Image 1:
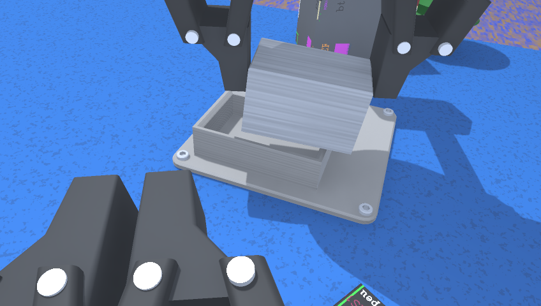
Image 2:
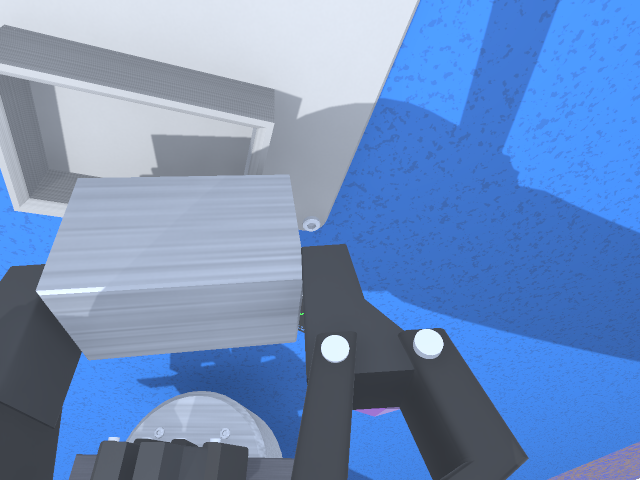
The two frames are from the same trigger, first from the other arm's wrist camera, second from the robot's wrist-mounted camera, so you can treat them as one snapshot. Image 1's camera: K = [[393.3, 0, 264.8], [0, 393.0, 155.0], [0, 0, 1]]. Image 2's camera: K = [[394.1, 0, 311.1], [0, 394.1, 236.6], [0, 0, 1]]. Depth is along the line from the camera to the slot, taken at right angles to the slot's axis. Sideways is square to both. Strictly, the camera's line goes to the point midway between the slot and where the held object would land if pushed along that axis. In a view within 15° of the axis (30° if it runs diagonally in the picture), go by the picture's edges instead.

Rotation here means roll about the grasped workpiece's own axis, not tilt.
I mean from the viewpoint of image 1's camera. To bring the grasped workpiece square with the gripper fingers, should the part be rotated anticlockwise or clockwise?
Anticlockwise

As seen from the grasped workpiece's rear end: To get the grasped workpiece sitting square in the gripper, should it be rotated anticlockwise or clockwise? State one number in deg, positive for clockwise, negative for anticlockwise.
-8

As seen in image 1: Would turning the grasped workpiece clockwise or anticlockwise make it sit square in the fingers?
Anticlockwise
